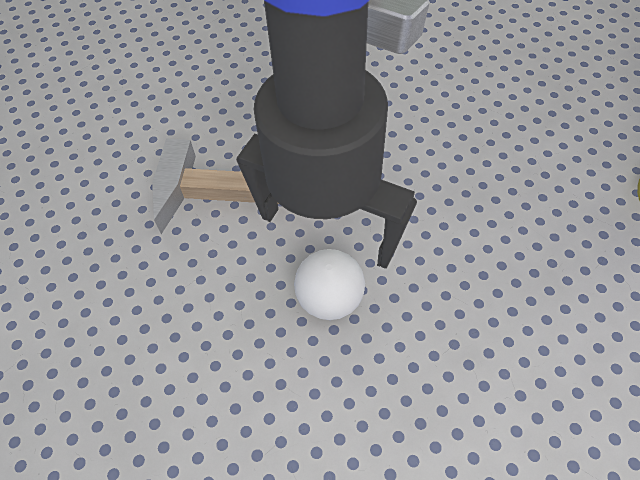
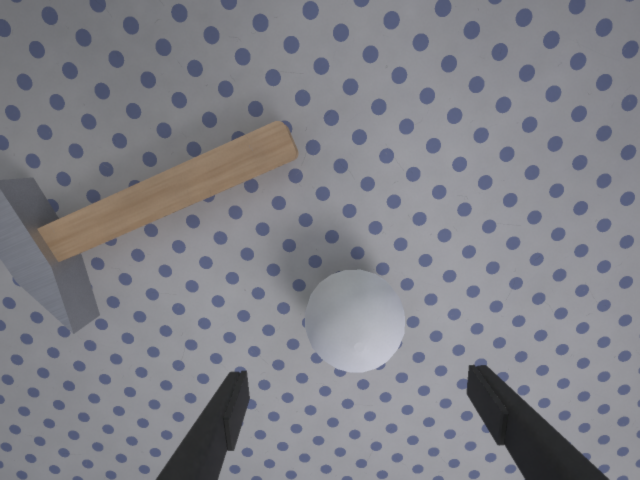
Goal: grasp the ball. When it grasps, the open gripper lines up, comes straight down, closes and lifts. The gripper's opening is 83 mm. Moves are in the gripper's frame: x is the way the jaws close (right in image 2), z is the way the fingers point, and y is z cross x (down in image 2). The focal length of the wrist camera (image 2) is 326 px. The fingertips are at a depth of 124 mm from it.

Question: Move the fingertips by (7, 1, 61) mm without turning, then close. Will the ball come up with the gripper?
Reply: Yes

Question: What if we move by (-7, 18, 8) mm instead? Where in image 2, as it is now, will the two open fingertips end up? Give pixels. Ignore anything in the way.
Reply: (239, 408) and (437, 404)

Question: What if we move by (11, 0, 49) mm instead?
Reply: (290, 321) and (448, 316)

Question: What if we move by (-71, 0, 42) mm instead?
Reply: (129, 331) and (290, 327)

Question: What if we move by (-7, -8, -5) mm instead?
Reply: (225, 375) and (455, 369)
